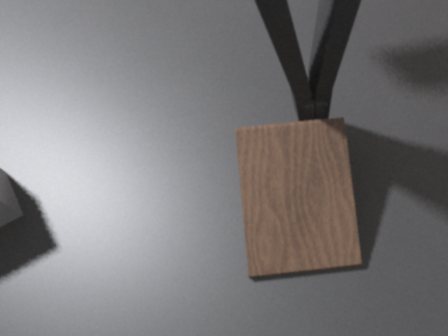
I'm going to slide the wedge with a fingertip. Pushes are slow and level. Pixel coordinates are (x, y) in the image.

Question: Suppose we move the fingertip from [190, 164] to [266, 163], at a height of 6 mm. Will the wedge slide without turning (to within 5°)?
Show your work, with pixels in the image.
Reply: In the image, it goes mostly right.
The center of mass is at [296, 184].
The push's line passes above the center of mass.
Pushing right, above the center of mass, turns it clockwise.
Answer: No.
